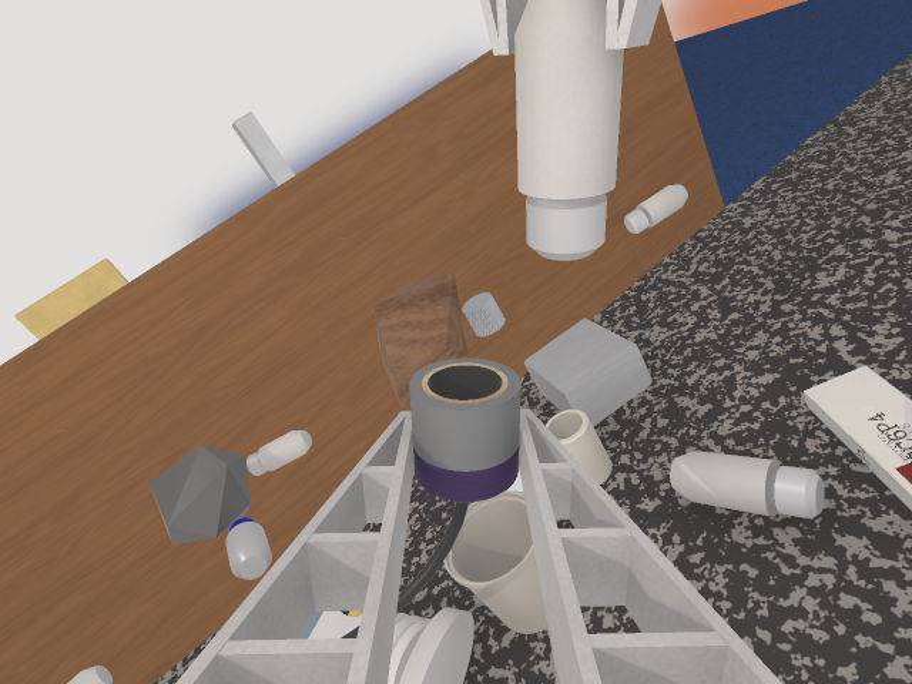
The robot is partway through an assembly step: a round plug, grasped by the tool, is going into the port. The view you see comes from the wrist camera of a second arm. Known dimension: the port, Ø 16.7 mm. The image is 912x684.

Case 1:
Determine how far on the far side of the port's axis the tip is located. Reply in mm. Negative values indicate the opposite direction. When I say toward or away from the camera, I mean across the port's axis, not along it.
+10.7

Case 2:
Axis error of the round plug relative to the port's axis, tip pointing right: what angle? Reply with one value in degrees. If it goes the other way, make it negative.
+3

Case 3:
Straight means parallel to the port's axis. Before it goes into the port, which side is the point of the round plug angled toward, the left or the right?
It's angled toward the right.

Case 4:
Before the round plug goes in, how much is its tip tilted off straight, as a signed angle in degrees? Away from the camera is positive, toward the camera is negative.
+6°

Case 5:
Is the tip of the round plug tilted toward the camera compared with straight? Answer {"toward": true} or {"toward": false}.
{"toward": false}

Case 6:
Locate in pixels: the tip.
[565, 250]

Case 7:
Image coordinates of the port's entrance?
[465, 381]

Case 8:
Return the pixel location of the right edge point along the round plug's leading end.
[592, 249]

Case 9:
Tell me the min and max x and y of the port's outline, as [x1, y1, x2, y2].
[427, 365, 502, 400]

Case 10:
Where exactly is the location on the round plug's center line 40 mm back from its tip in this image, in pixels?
[568, 42]

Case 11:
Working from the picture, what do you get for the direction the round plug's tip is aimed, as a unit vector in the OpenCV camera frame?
[0.08, 0.87, 0.49]

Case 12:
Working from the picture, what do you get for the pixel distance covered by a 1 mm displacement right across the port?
4.5

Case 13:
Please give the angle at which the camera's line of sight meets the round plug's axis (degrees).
69°

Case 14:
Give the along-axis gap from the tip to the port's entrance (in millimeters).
27.1 mm

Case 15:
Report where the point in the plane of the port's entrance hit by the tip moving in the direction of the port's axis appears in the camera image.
[558, 363]
